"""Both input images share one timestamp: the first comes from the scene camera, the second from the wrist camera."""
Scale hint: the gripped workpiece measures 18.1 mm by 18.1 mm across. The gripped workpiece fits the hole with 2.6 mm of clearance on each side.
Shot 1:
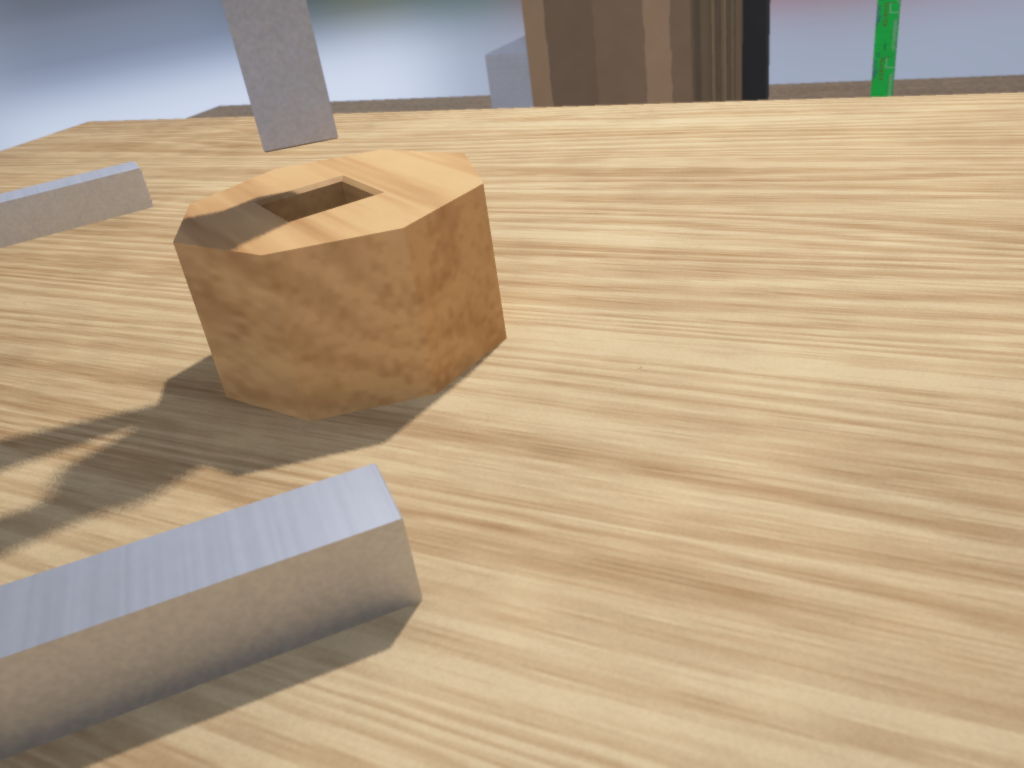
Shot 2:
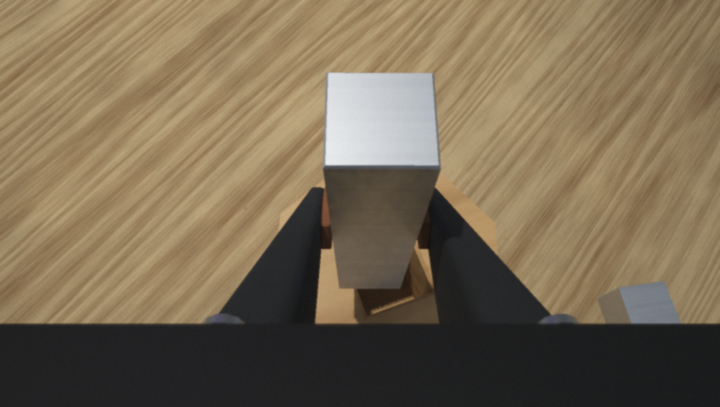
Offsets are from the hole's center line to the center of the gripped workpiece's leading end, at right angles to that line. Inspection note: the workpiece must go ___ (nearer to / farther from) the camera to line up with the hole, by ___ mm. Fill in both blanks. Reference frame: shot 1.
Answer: Nearer to, 6.3 mm
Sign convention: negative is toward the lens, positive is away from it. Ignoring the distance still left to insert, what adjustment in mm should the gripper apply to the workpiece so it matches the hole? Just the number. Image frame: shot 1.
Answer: -6.3
